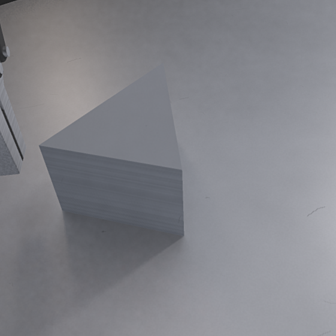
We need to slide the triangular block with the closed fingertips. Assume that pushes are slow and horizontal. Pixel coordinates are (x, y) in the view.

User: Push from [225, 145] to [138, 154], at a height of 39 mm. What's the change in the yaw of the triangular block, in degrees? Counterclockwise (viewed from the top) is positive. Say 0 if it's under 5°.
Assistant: -25

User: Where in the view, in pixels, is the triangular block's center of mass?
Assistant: [134, 154]

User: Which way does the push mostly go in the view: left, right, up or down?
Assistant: left
